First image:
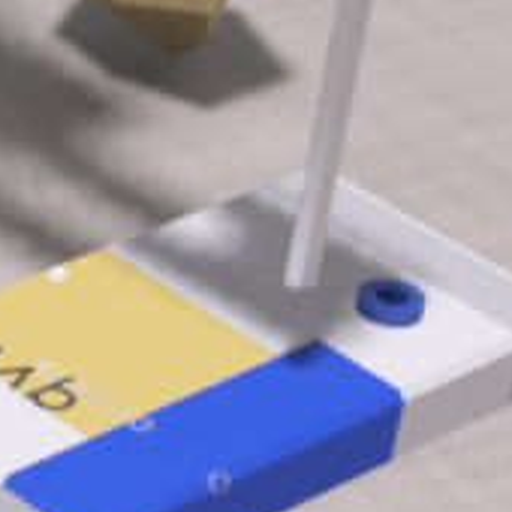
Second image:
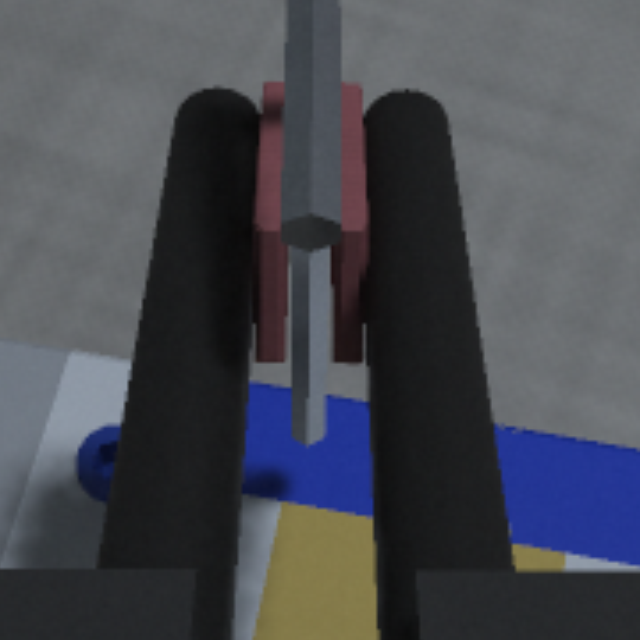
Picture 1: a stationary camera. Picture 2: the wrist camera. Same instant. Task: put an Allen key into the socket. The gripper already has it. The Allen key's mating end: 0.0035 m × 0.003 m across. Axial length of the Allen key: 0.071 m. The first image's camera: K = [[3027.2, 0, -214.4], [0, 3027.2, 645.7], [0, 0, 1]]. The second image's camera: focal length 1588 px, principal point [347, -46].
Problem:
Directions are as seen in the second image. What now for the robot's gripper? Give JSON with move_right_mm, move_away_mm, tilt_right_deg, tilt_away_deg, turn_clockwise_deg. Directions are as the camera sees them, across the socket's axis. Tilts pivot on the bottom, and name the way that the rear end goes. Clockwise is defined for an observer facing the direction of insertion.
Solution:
{"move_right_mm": -18.4, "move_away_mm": 3.9, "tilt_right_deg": 0, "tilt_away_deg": 0, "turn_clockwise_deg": 10}
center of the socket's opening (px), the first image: [392, 295]
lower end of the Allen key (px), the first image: [299, 281]
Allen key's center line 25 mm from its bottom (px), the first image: [344, 54]
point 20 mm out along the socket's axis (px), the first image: [429, 126]
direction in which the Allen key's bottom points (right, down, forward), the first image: [-0.07, 0.79, 0.61]
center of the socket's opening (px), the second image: [113, 459]
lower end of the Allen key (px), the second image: [308, 429]
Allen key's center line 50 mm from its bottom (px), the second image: [312, 92]
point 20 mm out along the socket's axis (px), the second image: [94, 355]
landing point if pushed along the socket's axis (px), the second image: [307, 473]
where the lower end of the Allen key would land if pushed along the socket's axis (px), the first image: [284, 357]
